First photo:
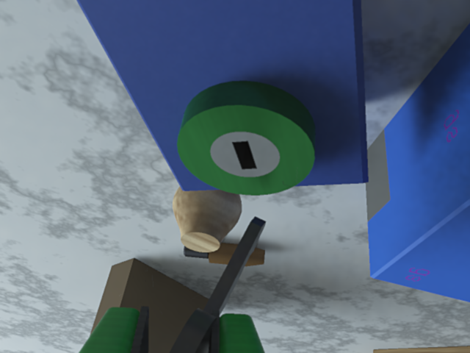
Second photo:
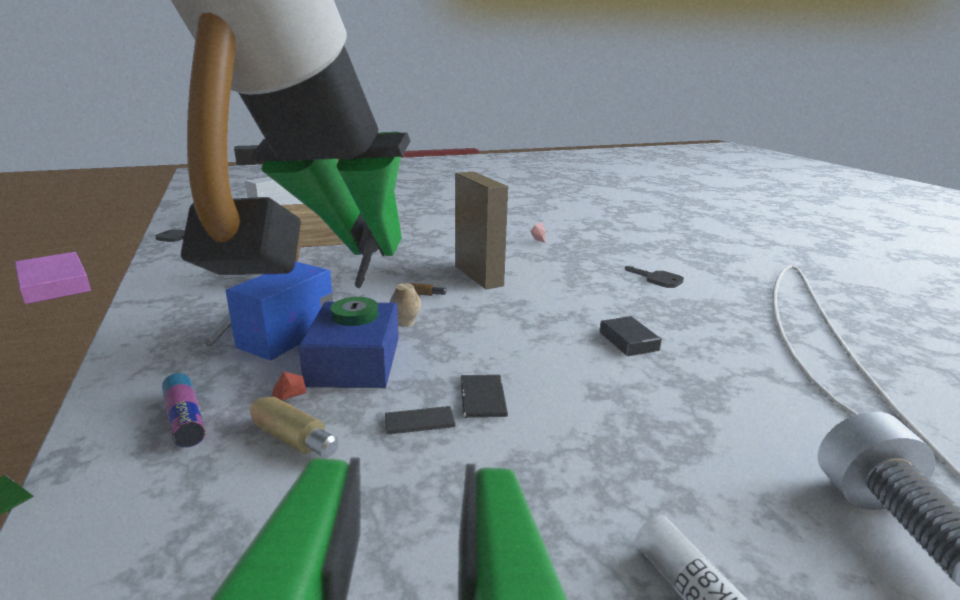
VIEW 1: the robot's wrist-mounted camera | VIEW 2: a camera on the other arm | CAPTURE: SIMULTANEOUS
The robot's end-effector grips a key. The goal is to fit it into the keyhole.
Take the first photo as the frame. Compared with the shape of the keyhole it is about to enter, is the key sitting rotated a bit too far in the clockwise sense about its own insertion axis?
Yes

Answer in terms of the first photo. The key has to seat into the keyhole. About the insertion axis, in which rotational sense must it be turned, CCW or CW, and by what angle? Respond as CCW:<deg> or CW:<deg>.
CCW:19

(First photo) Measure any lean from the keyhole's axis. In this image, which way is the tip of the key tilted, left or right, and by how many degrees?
Right, 19 degrees

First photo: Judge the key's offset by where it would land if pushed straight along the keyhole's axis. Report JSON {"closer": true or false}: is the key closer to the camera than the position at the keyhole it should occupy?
{"closer": false}

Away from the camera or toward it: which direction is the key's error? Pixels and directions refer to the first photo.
Away from the camera.

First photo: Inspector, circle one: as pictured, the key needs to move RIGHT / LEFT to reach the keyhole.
Left

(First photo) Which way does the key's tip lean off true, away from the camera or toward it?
Toward
